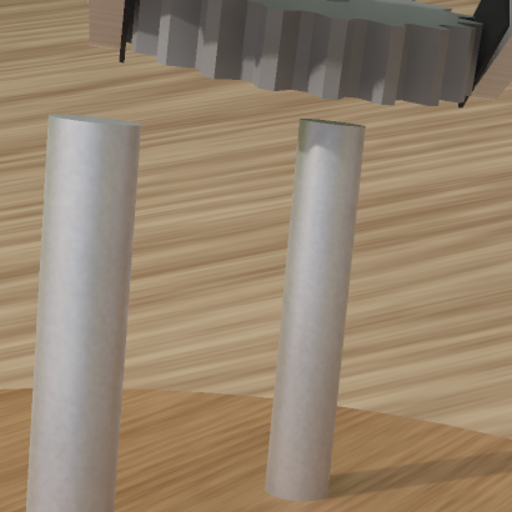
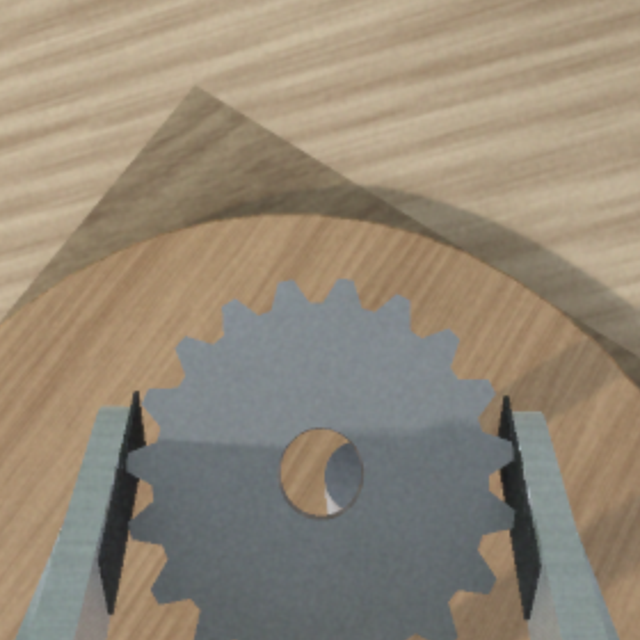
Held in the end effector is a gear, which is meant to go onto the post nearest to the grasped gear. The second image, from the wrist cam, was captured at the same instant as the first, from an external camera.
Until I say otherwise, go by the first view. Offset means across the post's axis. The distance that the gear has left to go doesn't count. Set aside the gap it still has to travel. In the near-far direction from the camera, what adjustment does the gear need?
Move it farther from the camera.
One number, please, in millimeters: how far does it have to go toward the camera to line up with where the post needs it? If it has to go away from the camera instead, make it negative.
-1 mm
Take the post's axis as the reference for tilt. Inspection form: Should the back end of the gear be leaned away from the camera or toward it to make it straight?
The back end should be leaned 8° away from the camera.
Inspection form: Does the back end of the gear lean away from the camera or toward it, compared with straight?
The back end leans 8° toward the camera.
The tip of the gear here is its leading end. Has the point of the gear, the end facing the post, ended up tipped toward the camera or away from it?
Away from it
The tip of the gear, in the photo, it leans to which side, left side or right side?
left
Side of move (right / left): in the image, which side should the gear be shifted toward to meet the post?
Right
